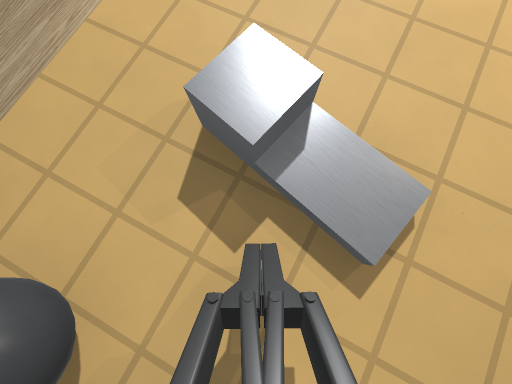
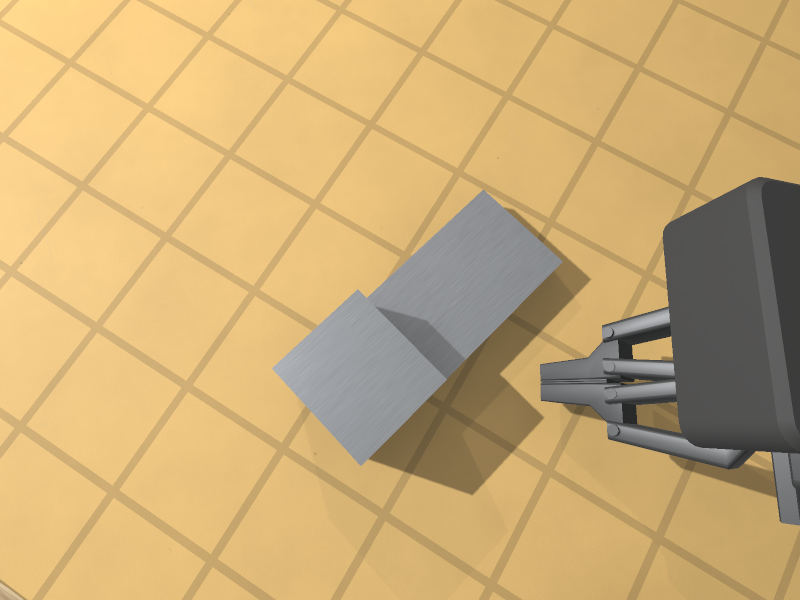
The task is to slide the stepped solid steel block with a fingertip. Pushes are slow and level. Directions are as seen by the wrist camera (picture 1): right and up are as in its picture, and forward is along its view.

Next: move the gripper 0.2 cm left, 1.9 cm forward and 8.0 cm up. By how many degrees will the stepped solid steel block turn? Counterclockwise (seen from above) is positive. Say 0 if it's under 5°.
-15
